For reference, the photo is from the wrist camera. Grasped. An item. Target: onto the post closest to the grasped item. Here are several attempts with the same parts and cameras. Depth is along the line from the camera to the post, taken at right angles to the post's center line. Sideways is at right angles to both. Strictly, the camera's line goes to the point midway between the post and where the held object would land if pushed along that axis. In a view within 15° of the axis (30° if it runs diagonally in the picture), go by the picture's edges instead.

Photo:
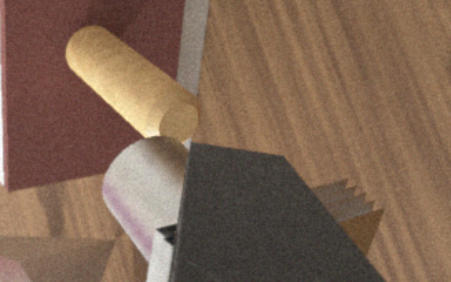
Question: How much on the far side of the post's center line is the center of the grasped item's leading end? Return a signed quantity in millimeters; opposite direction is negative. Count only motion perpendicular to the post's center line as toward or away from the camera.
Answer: -2.3
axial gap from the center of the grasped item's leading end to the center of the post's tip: 6.2 mm

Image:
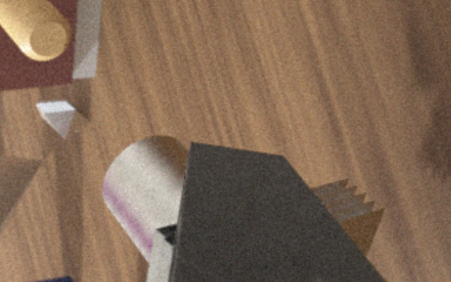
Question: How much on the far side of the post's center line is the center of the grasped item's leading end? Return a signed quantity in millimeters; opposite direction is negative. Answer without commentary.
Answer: +3.9
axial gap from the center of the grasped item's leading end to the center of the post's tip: 53.5 mm

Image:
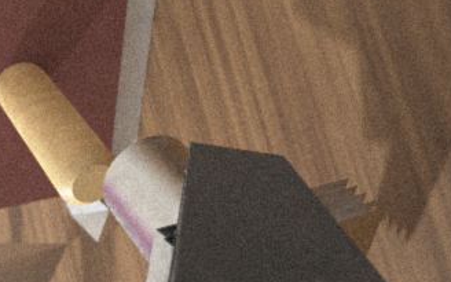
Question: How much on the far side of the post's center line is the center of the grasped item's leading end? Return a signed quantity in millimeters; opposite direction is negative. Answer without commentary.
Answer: -1.9
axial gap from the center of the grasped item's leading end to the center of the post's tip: 9.3 mm

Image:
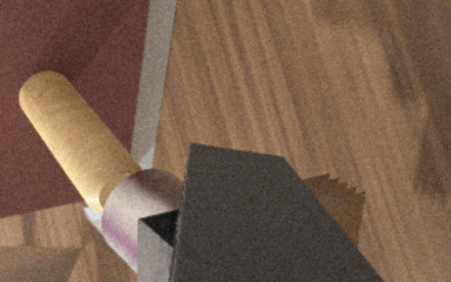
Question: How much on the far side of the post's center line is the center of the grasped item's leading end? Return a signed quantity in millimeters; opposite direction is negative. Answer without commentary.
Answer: +1.0
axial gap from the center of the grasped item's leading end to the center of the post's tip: 7.7 mm

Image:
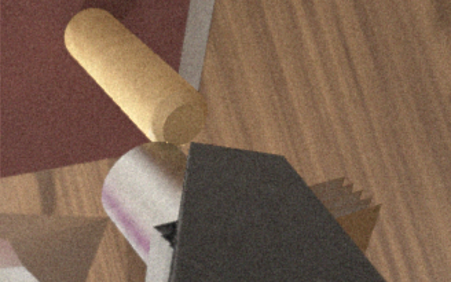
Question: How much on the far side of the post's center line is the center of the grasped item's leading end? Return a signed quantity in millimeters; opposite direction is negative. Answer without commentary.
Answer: +4.1
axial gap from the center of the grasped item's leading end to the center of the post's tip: 0.5 mm

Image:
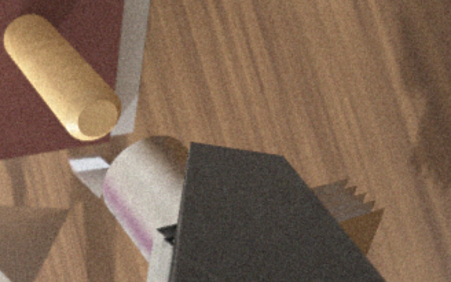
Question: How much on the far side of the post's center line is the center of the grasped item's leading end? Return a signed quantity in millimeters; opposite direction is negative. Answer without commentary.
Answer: 0.0
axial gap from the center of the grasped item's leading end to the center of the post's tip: 23.1 mm

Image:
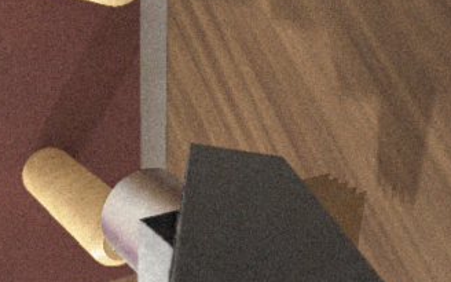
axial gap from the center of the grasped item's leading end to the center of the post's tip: 3.0 mm
